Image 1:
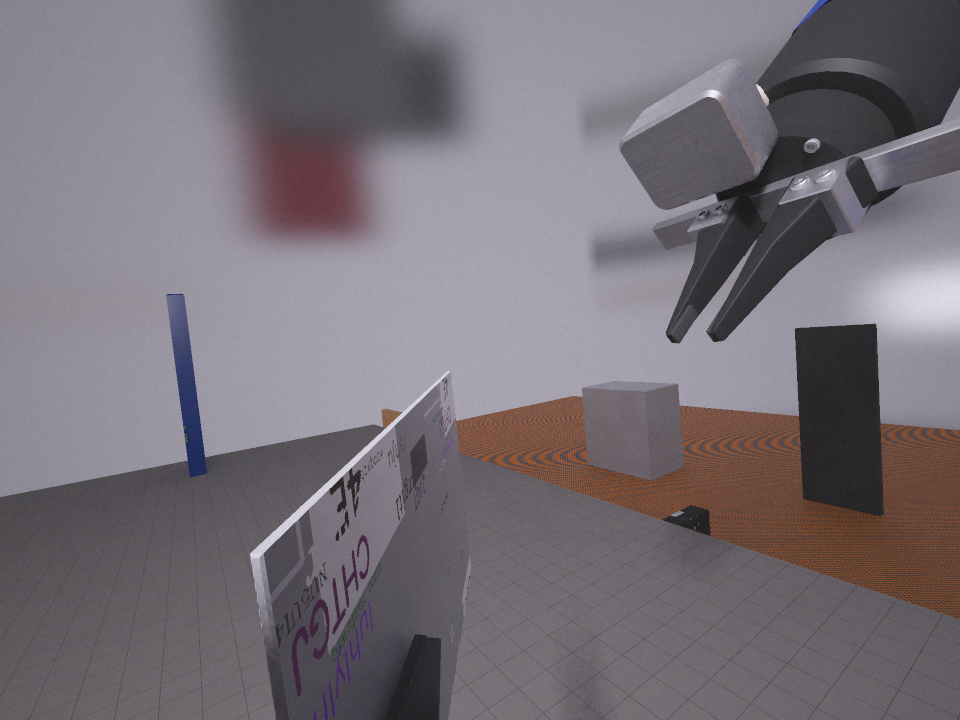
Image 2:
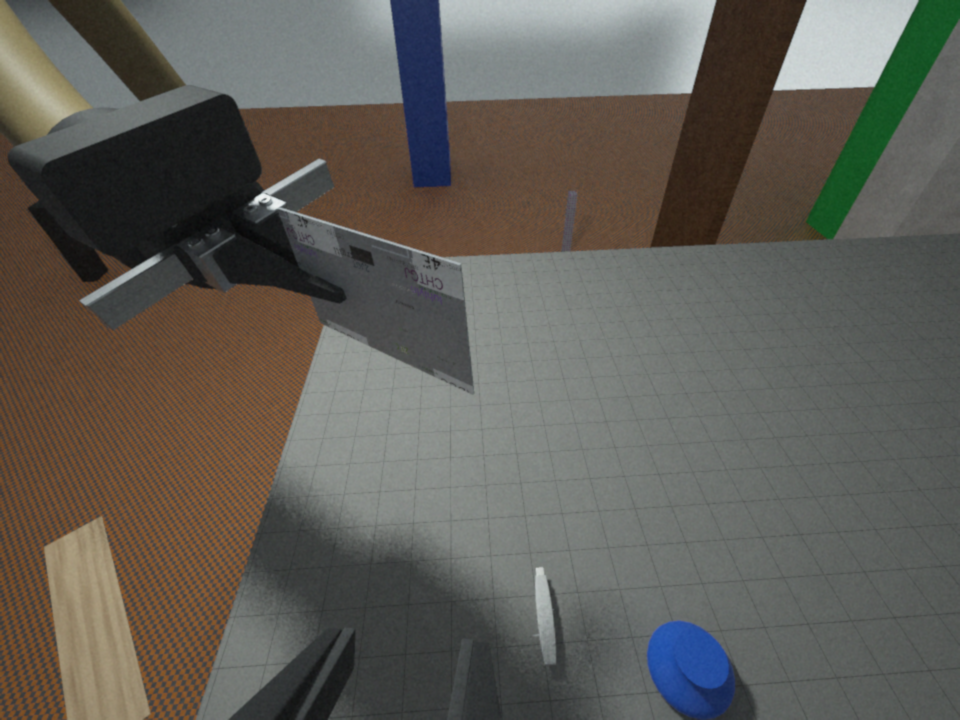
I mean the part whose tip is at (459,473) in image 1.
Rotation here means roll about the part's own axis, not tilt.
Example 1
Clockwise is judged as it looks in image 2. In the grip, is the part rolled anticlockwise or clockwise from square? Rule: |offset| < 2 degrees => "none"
Clockwise
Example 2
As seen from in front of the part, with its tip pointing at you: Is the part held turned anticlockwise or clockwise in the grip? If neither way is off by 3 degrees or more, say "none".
Clockwise
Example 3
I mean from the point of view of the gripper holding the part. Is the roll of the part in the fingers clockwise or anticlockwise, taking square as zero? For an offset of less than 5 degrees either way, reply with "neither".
Anticlockwise
